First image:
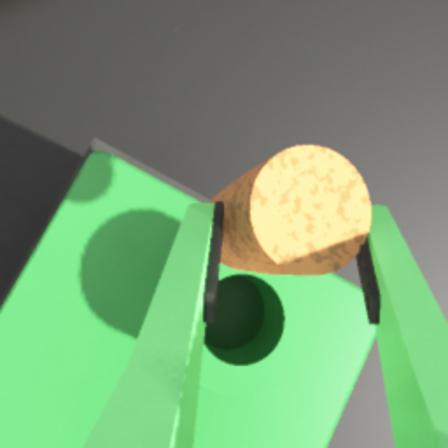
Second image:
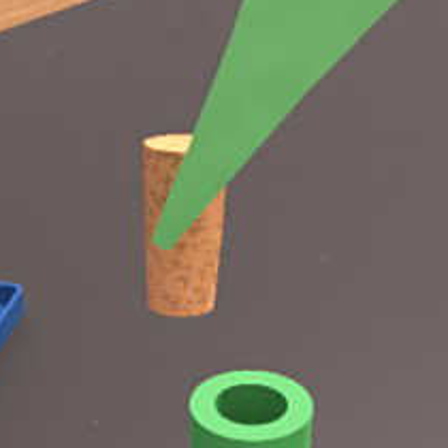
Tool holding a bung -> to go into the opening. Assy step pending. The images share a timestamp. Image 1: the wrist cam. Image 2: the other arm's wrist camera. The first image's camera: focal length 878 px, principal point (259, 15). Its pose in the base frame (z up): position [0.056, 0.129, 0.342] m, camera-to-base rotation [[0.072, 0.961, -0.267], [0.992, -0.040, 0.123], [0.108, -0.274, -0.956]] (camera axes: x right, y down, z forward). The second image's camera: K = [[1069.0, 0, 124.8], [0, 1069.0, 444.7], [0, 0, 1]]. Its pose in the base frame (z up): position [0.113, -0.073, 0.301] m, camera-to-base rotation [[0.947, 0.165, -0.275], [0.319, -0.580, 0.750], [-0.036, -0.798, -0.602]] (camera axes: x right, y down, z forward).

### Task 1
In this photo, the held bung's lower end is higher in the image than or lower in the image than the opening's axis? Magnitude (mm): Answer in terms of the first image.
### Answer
18.0 mm higher

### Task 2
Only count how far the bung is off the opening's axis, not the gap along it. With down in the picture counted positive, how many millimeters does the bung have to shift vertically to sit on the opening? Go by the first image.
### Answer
18.0 mm
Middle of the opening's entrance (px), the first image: (241, 319)
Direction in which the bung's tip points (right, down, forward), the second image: [-0.01, 0.89, 0.45]
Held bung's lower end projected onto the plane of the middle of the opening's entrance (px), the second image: (181, 395)
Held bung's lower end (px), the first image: (242, 226)
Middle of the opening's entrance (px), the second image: (251, 403)
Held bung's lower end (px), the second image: (180, 305)

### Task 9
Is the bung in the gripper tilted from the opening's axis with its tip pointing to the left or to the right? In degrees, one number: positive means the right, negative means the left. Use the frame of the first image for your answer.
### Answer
-10.5

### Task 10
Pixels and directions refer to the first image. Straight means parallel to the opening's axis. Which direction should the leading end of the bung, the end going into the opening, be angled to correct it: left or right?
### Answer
right
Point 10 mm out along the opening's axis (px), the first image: (245, 322)
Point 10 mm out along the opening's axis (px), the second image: (252, 370)
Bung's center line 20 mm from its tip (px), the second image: (183, 223)
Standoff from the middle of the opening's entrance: 26.3 mm
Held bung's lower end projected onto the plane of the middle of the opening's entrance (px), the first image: (231, 232)
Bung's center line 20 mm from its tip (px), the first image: (274, 218)
